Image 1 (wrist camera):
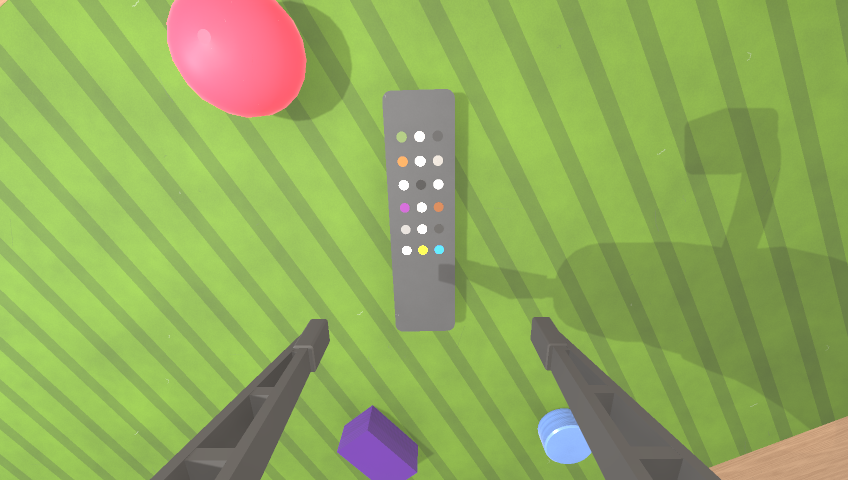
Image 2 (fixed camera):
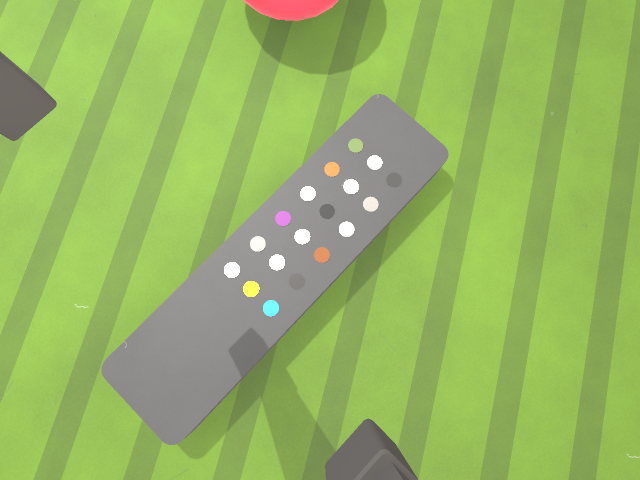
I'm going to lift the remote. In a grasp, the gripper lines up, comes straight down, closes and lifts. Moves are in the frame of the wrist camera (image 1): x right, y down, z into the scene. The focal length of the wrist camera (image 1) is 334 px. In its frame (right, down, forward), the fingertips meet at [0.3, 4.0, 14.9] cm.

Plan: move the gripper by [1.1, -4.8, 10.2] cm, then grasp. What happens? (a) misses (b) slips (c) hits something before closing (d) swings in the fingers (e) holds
e
